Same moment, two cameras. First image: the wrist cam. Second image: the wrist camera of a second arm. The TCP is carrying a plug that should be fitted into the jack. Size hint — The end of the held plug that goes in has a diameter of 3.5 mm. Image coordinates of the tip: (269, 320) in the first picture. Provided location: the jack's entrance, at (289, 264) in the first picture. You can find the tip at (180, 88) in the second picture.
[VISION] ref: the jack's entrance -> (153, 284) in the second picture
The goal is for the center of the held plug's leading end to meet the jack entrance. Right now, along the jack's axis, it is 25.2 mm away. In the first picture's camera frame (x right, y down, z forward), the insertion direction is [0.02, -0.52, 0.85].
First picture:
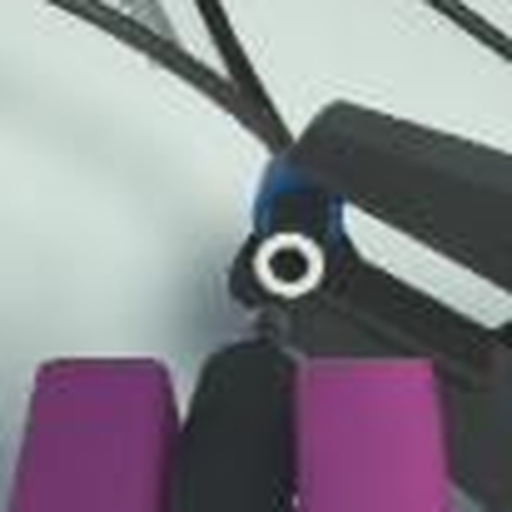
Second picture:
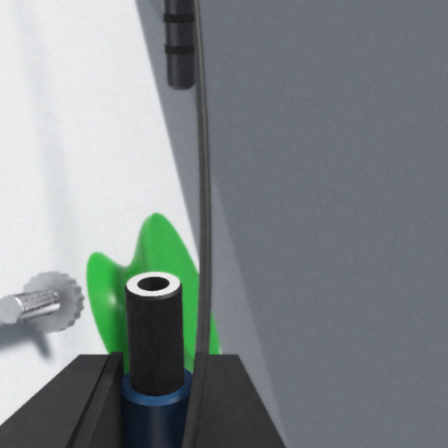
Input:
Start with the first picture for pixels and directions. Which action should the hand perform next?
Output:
Move the plug 1 mm right and 4 mm away from the camera. Then slide it straight in.

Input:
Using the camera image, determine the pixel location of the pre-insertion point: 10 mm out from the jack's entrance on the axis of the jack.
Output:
(283, 301)

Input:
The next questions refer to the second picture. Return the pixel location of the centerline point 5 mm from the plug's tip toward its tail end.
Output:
(179, 45)

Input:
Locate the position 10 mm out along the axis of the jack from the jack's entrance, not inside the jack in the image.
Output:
(150, 212)

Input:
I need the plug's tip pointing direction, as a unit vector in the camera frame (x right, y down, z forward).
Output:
[0.00, 0.92, 0.38]

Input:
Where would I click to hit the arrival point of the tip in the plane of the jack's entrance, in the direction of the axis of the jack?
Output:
(185, 276)

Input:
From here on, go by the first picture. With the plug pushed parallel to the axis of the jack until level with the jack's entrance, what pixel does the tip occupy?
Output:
(287, 223)

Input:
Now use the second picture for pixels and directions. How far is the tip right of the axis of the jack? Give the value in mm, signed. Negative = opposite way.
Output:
4

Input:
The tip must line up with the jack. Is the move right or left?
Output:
Left
